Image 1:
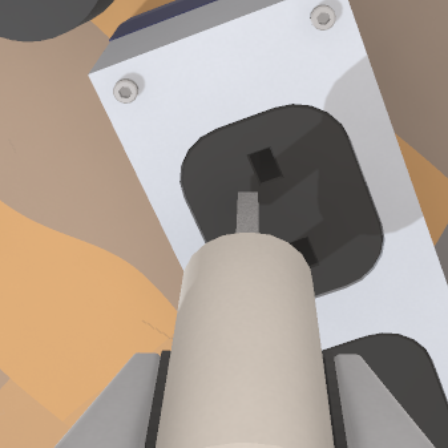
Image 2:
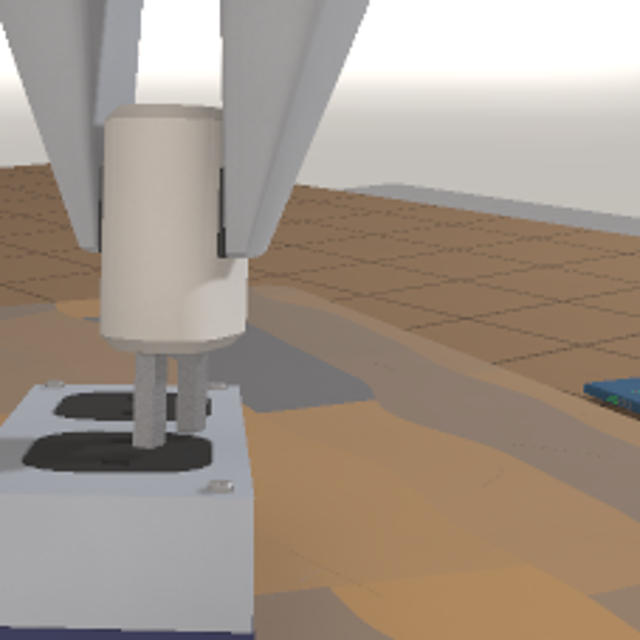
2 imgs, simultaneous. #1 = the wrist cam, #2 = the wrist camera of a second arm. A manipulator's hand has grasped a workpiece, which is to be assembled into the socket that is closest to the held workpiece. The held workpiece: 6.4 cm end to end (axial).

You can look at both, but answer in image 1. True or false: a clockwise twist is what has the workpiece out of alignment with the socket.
True
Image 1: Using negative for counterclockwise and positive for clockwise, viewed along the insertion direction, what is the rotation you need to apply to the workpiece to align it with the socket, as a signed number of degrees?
-20°
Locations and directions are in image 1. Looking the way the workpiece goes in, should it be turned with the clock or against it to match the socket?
Against it
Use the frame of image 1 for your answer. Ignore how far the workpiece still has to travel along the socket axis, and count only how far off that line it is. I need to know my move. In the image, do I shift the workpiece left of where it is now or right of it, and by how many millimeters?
Right of it, 8 mm
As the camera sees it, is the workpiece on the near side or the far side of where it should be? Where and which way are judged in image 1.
the far side
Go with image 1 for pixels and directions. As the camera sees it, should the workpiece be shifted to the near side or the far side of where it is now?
the near side
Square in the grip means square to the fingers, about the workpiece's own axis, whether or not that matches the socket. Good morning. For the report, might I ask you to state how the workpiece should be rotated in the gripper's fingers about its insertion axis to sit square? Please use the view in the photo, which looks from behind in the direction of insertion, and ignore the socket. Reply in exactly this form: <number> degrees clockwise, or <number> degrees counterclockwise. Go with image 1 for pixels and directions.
2 degrees clockwise
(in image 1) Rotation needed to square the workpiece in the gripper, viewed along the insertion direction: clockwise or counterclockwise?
Clockwise
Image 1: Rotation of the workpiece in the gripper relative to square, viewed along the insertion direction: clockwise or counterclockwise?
Counterclockwise
